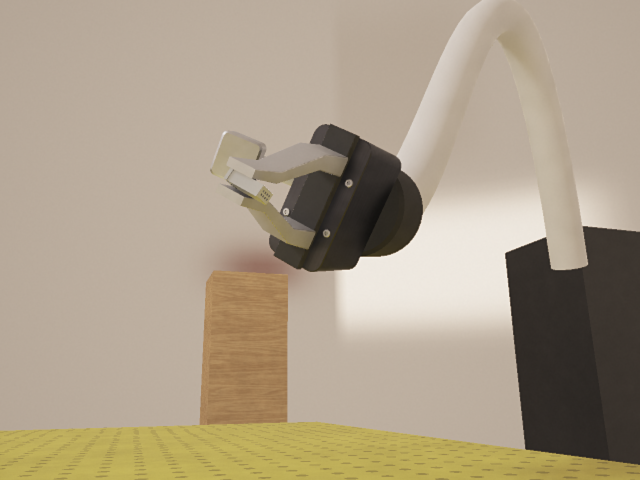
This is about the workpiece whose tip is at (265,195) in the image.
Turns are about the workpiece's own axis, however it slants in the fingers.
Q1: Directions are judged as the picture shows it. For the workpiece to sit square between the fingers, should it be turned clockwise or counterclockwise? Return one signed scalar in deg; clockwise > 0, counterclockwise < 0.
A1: -18.6
